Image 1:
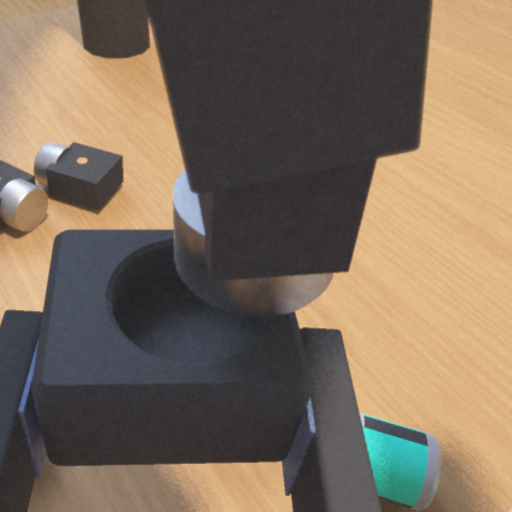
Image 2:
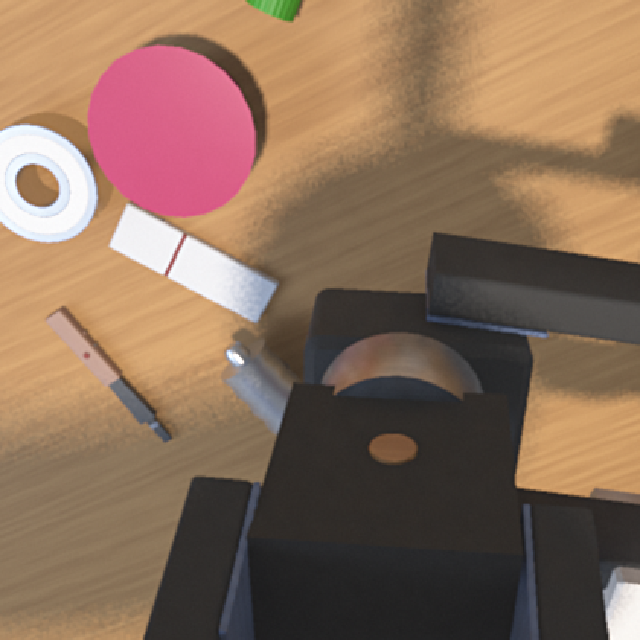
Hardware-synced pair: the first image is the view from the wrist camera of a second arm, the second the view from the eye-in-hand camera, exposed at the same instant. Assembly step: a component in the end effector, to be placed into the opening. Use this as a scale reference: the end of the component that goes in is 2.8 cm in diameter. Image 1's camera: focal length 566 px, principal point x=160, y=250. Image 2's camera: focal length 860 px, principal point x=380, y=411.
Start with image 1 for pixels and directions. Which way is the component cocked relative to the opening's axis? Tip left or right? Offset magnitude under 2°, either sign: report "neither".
right
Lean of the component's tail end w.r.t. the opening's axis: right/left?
left
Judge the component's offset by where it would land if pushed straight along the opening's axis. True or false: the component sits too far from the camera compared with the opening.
True
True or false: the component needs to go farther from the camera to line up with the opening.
False
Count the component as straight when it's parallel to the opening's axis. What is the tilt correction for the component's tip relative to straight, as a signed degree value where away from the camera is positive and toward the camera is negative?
+2°
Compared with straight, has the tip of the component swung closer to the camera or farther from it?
closer
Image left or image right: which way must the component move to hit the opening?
Image left
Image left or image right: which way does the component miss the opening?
Image right
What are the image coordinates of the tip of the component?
x=252, y=261
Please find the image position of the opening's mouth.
x=190, y=294
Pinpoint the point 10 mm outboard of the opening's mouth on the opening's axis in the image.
x=193, y=255
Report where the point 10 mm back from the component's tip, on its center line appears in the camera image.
x=257, y=217
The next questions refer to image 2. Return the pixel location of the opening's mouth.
x=410, y=439
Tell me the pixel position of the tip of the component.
x=401, y=402
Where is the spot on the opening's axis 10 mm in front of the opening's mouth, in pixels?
x=411, y=469
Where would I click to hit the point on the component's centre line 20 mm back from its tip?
x=394, y=472
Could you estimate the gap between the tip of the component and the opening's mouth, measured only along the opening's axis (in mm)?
5.9
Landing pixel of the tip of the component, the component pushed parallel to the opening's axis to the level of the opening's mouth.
x=401, y=385
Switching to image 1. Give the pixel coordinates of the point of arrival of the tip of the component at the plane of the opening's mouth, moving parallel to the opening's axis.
x=248, y=284
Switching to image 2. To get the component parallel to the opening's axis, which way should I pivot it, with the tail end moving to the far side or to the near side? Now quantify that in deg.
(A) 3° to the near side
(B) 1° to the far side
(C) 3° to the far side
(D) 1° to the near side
A
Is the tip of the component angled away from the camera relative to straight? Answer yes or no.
no
